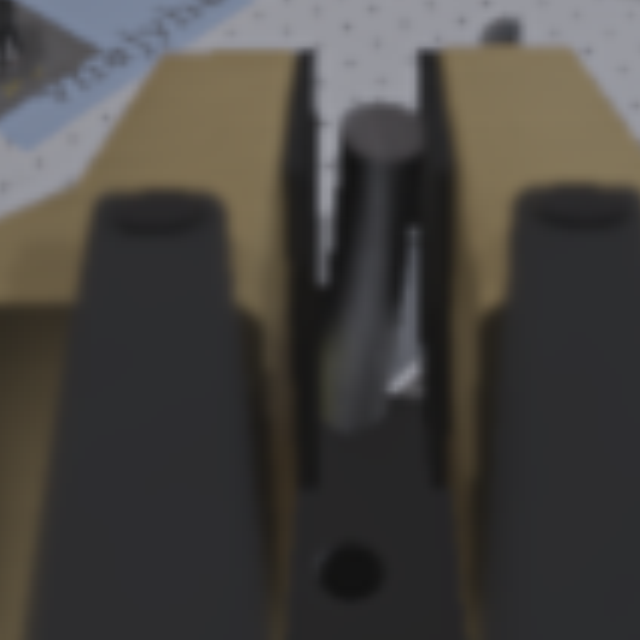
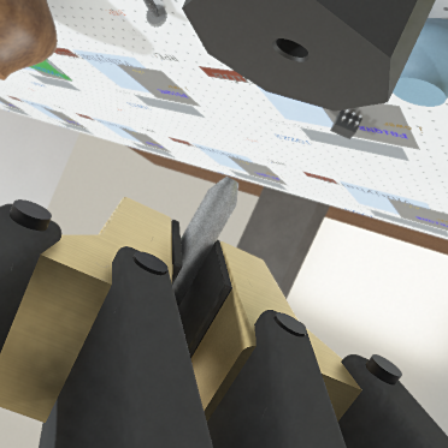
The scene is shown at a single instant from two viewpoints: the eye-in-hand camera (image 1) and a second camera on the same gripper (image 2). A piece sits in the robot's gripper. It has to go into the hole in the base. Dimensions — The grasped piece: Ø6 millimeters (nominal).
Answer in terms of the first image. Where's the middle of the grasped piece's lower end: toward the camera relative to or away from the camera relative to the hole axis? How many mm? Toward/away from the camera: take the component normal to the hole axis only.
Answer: toward, 1.6 mm

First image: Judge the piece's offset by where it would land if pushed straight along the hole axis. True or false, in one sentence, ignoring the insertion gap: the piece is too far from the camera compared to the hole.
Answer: False, it is not too far from the camera.

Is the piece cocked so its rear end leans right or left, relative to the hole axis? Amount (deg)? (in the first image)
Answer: right, 6°

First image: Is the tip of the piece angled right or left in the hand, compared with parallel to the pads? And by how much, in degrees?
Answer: left, 5°
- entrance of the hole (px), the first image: [350, 570]
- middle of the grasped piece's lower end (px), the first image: [348, 425]
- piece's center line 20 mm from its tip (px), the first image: [368, 257]
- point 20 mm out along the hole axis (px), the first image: [345, 453]
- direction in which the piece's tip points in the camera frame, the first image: [-0.09, 0.72, 0.69]
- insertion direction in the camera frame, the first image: [0.00, 0.71, 0.70]
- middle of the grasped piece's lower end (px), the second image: [232, 180]
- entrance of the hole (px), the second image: [290, 50]
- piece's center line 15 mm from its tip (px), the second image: [191, 251]
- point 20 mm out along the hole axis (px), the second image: [245, 151]
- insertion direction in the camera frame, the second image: [0.41, -0.91, -0.06]
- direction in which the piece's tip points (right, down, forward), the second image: [0.49, -0.87, -0.05]
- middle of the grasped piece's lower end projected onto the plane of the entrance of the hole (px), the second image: [292, 46]
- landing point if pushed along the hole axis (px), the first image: [354, 583]
